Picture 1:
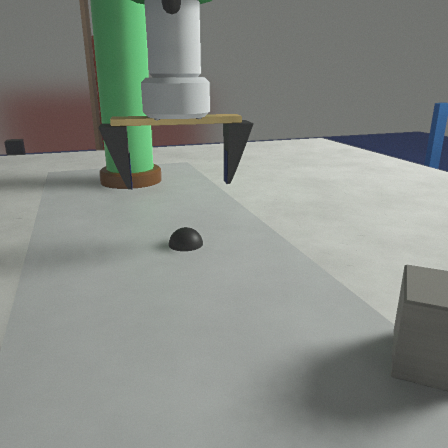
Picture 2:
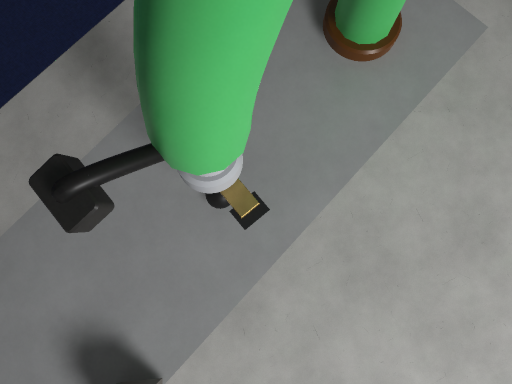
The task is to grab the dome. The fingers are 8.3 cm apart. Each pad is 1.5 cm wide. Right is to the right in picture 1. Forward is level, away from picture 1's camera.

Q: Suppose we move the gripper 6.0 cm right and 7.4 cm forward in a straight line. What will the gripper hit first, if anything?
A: Nothing
